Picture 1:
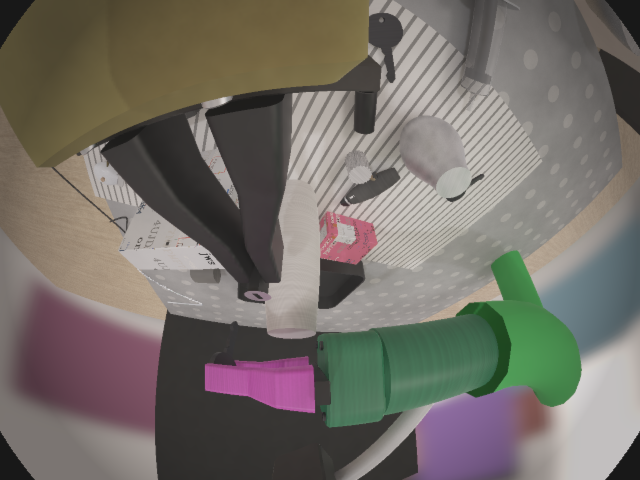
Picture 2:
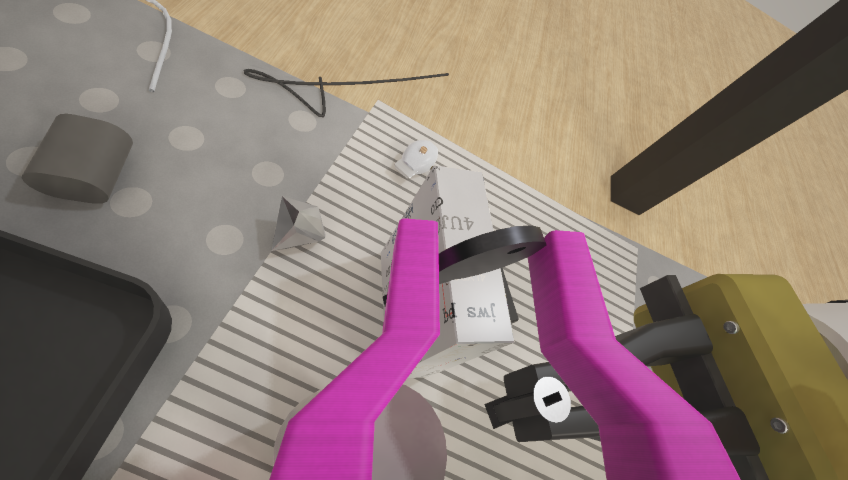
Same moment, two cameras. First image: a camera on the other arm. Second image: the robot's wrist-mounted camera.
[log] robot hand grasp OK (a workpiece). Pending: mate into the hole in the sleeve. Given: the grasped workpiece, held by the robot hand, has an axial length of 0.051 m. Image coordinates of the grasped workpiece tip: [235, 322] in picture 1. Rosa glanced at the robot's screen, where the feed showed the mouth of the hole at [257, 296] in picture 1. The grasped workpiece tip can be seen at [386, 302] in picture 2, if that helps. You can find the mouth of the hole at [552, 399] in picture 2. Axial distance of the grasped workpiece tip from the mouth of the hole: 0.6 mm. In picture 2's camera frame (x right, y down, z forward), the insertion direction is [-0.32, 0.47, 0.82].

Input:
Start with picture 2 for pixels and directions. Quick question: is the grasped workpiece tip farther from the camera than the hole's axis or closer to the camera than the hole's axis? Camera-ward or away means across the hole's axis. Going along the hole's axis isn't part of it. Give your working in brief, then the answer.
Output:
Picture 2: leading end at [386, 302], hole at [552, 399]
Picture 1: leading end at [235, 322], hole at [257, 296]
Let g be the gap along the axis, d the offset away from picture 2's camera, and s the offset downward in picture 2
s ≈ -45.9 mm
In picture 2 it looks -35.8 mm out along the axis: 0.6 g + 0.77 d + 0.24 s = -35.8
In picture 1 it looks 19.6 mm out along the axis: 0.94 g - 0.26 d - 0.23 s = 19.6
Solving: g = 0.6 mm, d = -32.6 mm
So: Closer

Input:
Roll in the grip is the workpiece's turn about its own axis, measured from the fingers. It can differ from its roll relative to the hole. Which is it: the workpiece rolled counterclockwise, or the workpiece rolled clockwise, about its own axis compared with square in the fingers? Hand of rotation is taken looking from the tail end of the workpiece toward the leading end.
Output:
Counterclockwise

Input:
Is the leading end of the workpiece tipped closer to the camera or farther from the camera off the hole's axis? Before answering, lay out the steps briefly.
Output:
Leading end at [386, 302]
50 mm back along its center line: [531, 234]
If it were straight, that would be at [454, 207]
The difference has a component of 63.8 px farther from the camera
At about 4.1 px/mm, that's 63.8 / 4.1 = 15.6 mm
Its tail end leans asin(15.6 / 50) = 18° that way, so its leading end points closer to the camera
So: Closer

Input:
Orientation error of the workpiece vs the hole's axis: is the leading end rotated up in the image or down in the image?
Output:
Up

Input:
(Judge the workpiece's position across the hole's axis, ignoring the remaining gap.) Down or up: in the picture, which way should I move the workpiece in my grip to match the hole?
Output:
down

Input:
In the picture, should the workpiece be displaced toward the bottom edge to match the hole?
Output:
Yes
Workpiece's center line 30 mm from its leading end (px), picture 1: [226, 361]
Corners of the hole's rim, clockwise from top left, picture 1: [251, 293], [256, 293], [263, 298], [258, 298]
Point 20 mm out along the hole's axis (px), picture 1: [253, 339]
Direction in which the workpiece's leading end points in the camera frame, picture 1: [-0.04, -0.55, 0.83]
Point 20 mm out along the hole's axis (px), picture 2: [599, 388]
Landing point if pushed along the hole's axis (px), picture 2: [385, 303]
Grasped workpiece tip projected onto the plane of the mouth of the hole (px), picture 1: [235, 321]
